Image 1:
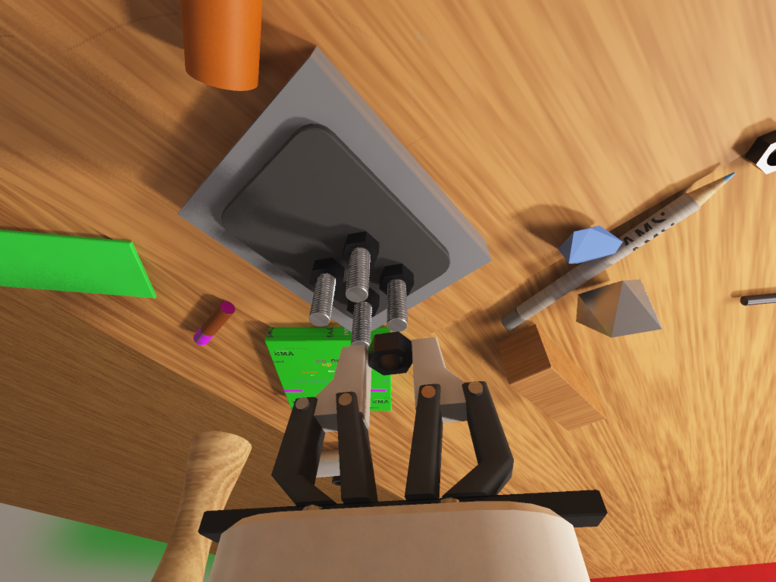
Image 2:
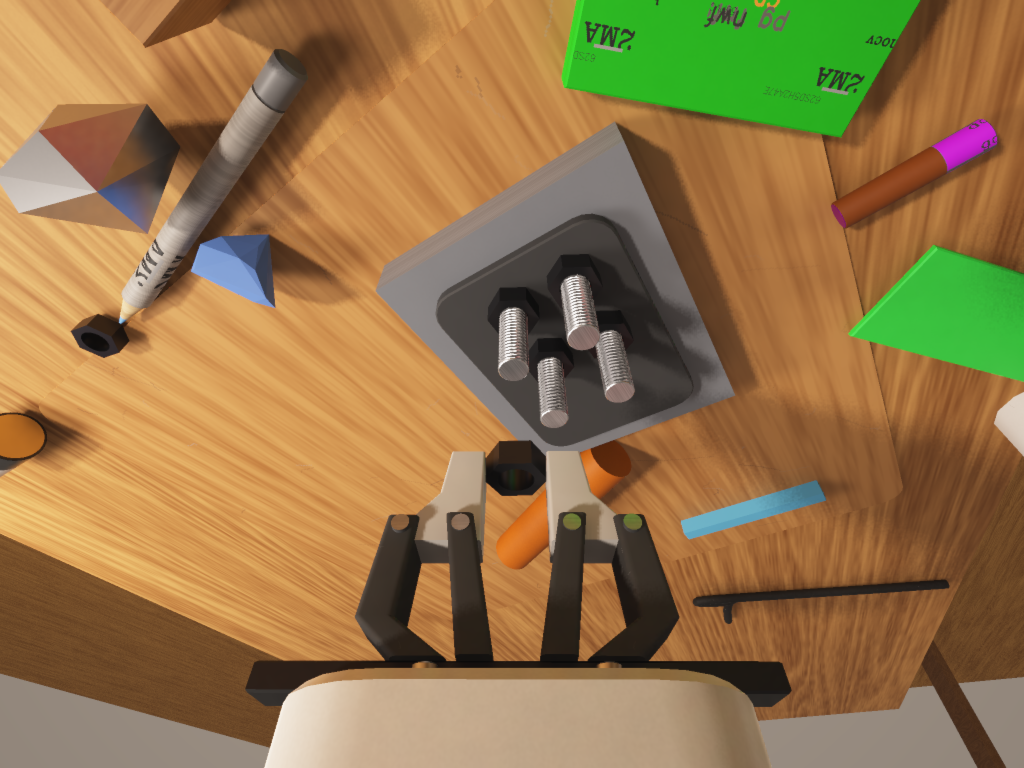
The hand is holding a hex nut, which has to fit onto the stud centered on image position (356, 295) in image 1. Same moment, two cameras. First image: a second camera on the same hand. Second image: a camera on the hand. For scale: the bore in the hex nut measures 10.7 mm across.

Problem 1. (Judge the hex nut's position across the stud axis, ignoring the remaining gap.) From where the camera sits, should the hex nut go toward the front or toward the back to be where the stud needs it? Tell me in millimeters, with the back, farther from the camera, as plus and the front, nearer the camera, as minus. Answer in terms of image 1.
-5 mm
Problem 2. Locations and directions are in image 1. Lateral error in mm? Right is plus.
15 mm
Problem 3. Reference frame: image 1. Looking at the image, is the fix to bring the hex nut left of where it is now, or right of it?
The fix is to bring it left.
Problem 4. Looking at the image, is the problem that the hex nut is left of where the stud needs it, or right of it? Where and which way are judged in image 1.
It's right of it.
